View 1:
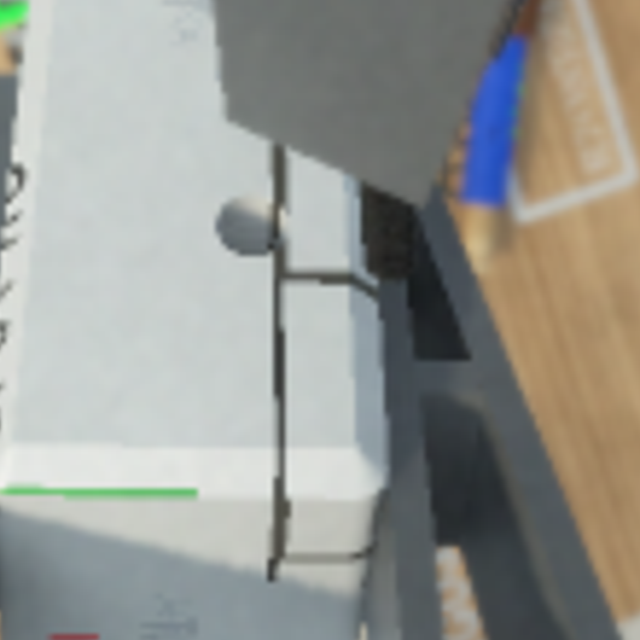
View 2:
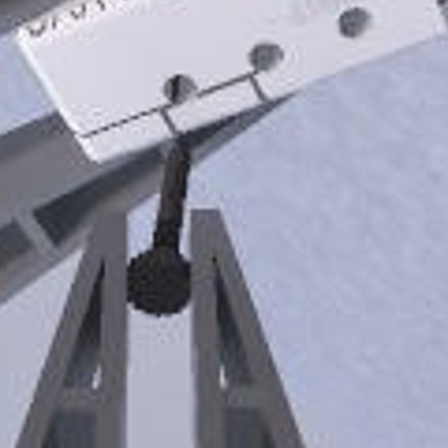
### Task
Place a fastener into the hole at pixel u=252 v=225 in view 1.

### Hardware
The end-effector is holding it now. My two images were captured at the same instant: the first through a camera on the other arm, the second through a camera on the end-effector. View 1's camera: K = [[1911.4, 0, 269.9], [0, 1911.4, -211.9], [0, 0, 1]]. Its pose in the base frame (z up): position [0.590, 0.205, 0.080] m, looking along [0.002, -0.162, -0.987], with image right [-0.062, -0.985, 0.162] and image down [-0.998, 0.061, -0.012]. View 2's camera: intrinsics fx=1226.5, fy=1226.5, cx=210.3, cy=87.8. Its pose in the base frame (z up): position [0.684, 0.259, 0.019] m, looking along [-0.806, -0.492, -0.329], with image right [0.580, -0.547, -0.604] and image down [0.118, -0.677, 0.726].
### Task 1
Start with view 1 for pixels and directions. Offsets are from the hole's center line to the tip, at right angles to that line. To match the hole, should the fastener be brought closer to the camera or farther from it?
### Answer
Farther

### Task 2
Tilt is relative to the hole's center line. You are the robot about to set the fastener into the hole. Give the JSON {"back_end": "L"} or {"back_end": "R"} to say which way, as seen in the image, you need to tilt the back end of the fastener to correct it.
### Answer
{"back_end": "R"}

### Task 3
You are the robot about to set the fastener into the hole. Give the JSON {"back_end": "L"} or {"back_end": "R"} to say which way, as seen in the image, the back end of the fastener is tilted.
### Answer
{"back_end": "L"}

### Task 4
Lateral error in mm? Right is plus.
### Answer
8 mm

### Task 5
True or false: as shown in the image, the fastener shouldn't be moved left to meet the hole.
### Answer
False
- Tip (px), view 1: (390, 260)
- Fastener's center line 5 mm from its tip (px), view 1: (388, 207)
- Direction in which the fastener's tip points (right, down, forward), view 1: [0.06, 0.72, 0.69]
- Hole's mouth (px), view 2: (180, 89)
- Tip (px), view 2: (180, 155)
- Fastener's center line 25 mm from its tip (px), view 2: (158, 287)
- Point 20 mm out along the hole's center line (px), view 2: (176, 199)
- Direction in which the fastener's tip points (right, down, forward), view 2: [0.06, -0.49, 0.87]
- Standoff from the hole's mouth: 2 mm
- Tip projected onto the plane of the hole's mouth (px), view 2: (180, 145)
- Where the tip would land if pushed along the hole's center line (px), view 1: (387, 281)

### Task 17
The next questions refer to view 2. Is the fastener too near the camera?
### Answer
No

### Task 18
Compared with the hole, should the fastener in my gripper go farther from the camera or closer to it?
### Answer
It should go closer to the camera.

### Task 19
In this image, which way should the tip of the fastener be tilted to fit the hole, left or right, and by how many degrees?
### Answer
Left, 4 degrees

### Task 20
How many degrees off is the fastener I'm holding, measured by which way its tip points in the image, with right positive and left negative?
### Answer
4°
